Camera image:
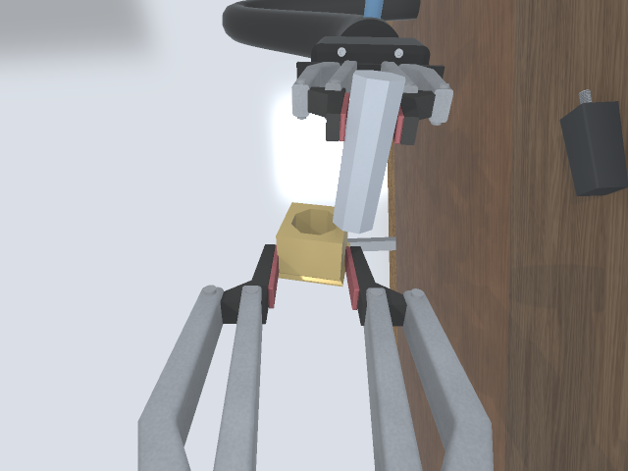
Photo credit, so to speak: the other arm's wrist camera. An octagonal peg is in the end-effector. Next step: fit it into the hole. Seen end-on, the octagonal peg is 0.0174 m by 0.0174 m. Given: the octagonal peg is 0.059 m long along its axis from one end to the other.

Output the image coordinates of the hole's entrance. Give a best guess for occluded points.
x=314, y=221
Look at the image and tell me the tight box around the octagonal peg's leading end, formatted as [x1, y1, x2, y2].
[332, 211, 373, 233]
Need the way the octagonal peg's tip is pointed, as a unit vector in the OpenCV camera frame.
[-0.09, 0.82, 0.57]
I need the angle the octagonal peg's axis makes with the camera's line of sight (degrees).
58
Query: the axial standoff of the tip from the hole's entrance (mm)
1.9
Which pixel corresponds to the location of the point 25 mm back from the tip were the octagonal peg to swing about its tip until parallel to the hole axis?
x=357, y=169
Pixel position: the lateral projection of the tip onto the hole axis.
x=315, y=217
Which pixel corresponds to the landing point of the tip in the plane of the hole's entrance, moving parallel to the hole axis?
x=352, y=225
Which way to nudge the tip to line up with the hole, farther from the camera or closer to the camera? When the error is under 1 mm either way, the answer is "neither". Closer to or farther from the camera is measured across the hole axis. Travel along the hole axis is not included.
farther
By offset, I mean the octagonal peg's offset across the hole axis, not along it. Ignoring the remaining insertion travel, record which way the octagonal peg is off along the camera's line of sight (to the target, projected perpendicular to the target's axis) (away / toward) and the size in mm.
Toward, 1.9 mm
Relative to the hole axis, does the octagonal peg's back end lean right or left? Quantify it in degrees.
5° right
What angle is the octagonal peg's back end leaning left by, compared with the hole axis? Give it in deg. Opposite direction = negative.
-5
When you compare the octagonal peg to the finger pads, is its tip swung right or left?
left
